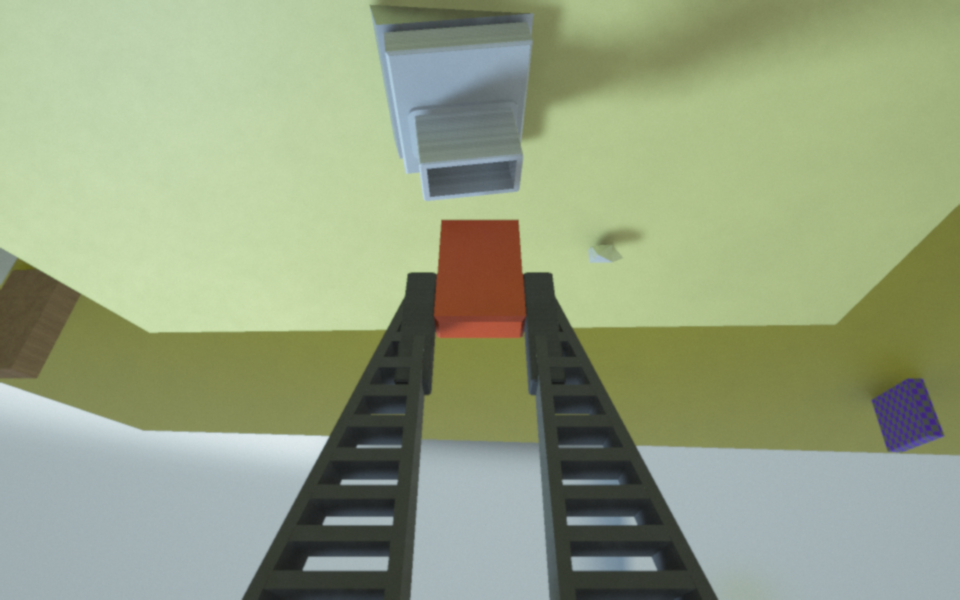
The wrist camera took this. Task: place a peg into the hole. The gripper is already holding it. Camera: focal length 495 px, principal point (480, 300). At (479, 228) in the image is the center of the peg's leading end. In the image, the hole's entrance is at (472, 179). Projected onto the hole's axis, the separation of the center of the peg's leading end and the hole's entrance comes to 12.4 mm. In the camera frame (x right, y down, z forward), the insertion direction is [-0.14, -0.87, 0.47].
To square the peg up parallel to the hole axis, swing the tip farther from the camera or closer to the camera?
Closer

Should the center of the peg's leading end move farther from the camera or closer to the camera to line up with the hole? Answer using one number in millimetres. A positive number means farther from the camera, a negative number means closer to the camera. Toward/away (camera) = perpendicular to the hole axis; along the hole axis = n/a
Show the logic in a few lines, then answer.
Tip at (479, 228), hole at (472, 179)
Gap along the axis ≈ 12.4 mm
Pushed straight in, it lands at (474, 199)
Its miss has a component of 20.5 px farther from the camera
Scale that way ≈ 1.97 px/mm
Offset = 20.5 / 1.97 = 10.4 mm
Final answer: -10.4

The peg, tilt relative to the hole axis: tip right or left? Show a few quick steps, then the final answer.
Tip at (479, 228)
30 mm back along its center line: (479, 297)
If it were straight, that would be at (493, 306)
The difference has a component of 11.8 px left
At about 3.31 px/mm, that's 11.8 / 3.31 = 3.6 mm
Its tail end leans asin(3.6 / 30) = 7° that way, so its tip points right
Final answer: Right

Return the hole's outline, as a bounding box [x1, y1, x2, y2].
[426, 159, 517, 197]

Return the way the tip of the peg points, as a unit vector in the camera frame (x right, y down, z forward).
[0.00, -0.78, 0.63]

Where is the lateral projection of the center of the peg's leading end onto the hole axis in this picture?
(477, 208)
